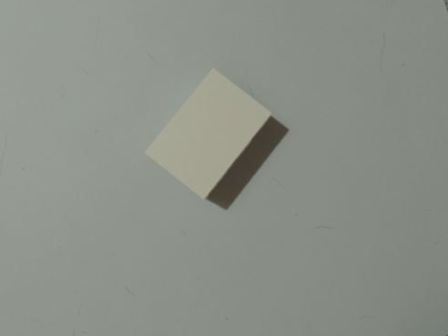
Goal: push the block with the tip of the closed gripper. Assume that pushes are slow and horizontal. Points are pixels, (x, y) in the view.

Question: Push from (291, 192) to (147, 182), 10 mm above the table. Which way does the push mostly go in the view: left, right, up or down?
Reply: left

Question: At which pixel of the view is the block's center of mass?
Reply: (209, 135)

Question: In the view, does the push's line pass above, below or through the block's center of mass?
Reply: Below it

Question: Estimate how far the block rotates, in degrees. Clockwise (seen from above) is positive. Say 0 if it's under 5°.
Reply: 43
